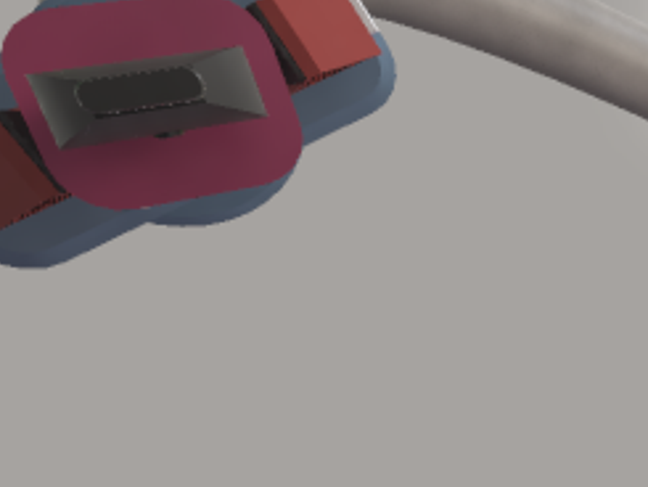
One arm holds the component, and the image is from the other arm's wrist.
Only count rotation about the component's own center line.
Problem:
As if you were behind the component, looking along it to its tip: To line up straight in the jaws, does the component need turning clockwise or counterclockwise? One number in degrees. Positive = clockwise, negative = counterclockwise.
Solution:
16
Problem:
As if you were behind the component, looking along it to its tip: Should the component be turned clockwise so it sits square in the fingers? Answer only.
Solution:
Yes
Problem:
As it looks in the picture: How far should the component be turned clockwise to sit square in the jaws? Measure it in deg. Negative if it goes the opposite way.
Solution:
-16
